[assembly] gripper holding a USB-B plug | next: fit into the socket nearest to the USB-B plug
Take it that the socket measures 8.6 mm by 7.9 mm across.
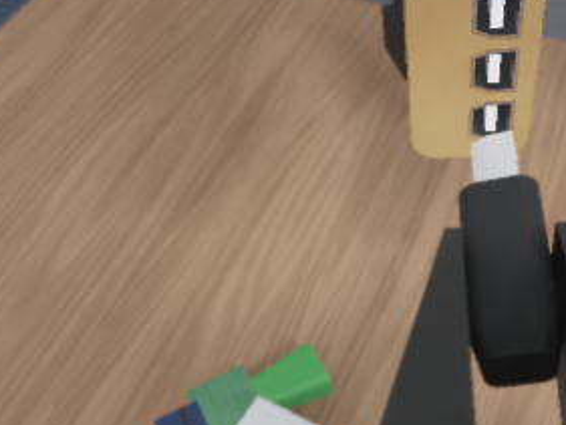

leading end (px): x=494, y=151
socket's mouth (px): x=494, y=71
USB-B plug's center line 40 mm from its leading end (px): x=515, y=338
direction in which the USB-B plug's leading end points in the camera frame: [0.02, -0.78, 0.63]
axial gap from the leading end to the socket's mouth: 26.3 mm
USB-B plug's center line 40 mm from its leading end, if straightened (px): x=515, y=337
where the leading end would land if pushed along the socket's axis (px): x=484, y=65
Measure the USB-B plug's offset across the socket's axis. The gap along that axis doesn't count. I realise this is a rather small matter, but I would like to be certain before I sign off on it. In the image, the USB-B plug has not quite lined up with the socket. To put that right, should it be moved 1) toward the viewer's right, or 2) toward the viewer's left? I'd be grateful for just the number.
1
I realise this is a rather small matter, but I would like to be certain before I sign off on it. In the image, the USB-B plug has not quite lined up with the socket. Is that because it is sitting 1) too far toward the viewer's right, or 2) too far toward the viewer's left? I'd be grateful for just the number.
2
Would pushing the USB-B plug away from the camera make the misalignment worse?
No
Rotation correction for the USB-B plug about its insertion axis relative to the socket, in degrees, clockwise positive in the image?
+12
